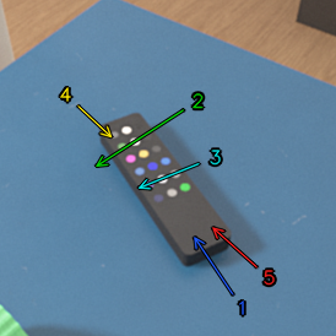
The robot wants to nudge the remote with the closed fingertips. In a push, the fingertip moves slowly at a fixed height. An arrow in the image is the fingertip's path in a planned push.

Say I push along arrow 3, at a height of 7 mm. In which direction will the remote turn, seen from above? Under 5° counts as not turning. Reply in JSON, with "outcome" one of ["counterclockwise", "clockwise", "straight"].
{"outcome": "counterclockwise"}
